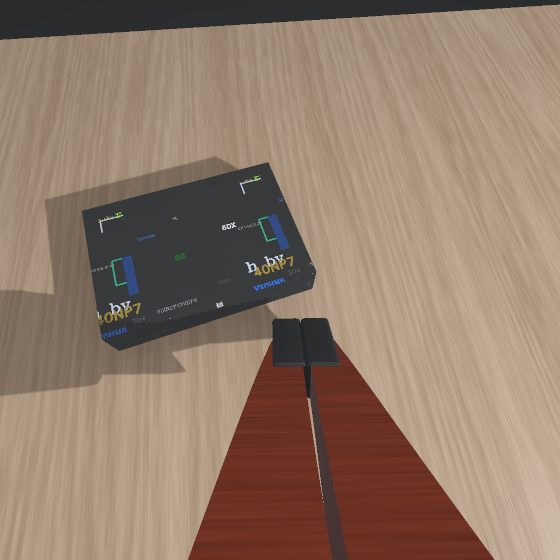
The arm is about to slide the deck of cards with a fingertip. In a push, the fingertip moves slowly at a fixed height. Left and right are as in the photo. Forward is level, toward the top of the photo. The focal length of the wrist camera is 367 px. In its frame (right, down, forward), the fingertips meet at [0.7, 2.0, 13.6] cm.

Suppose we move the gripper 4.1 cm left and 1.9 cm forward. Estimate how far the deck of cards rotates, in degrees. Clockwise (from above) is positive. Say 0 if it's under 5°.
18

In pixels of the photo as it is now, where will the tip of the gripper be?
[192, 286]

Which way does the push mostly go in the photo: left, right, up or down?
left

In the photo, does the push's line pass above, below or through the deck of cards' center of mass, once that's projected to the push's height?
Below it

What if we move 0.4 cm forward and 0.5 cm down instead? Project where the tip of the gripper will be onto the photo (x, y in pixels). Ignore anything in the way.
[298, 327]

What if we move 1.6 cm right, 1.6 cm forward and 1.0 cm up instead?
[345, 284]
